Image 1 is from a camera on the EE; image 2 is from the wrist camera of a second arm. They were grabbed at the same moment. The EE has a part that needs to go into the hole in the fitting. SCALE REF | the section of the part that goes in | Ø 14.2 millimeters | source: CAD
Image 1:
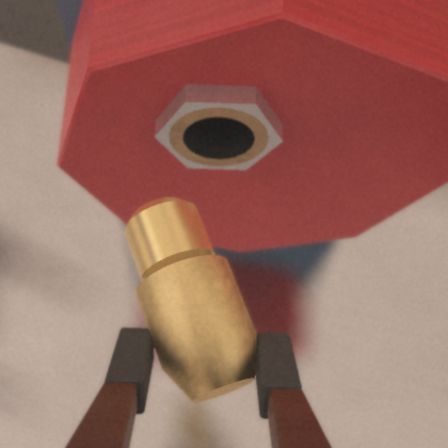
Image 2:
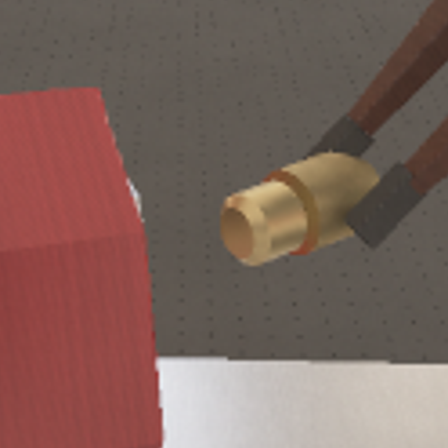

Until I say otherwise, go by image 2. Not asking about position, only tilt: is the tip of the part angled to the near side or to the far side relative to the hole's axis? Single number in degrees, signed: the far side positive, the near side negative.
-19
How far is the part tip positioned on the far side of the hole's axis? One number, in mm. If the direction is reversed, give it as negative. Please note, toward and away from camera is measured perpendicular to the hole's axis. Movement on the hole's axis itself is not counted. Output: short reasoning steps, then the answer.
Image 2: tip at (236,233), hole at (129,232)
Image 1: tip at (157,212), hole at (218,139)
Let g be the gap along the axis, d the offset away from image 2's camera, and s the offset downward in image 2
s ≈ 2.9 mm
In image 2 it looks 20.5 mm out along the axis: 0.97 g - 0.24 d = 20.5
In image 1 it looks -11.0 mm across the axis (right is positive): 0.85 d - 0.52 s = -11.0
Solving: g = 18.4 mm, d = -11.2 mm
So: -11.2
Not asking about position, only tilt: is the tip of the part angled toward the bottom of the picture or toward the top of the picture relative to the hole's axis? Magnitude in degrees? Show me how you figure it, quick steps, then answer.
Tip at (236,233)
30 mm back along its center line: (343,191)
If it were straight, that would be at (377,213)
The difference has a component of 26.7 px toward the top of the picture
At about 5.0 px/mm, that's 26.7 / 5.0 = 5.3 mm
Its tail end leans asin(5.3 / 30) = 10° that way, so its tip points toward the bottom of the picture
So: down, 10°
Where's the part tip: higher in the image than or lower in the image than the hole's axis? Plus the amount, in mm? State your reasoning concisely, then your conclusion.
Tip at (236,233), hole at (129,232)
Gap along the axis ≈ 18.3 mm
Pushed straight in, it lands at (145,246)
Its miss has a component of 15.3 px toward the bottom of the picture
Scale that way ≈ 5.31 px/mm
Offset = 15.3 / 5.31 = 2.9 mm
So: lower, 2.9 mm
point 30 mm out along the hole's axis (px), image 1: (214,278)
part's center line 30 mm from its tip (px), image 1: (212,360)
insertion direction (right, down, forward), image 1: [0.04, -0.95, 0.29]
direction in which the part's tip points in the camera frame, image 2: [-0.77, 0.19, -0.61]
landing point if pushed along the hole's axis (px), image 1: (163,127)
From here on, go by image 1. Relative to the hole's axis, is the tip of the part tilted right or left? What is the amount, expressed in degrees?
left, 22°
